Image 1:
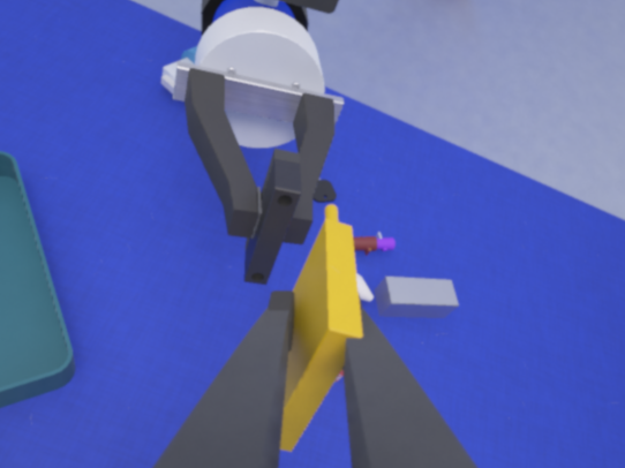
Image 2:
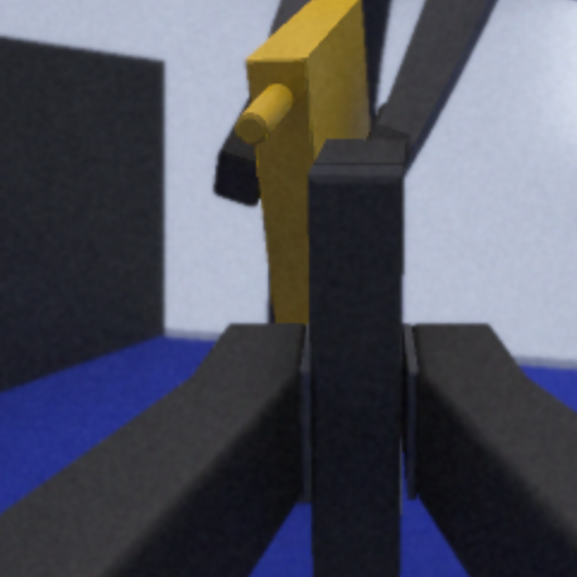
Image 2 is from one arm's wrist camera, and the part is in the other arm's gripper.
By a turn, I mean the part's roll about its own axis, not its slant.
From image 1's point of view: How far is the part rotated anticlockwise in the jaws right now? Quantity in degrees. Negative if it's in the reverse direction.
-20.2

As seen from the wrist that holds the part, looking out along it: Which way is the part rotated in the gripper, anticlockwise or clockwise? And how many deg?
20.2 degrees clockwise

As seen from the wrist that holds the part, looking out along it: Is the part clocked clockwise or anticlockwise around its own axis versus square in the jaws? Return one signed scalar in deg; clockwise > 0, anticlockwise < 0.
20.2
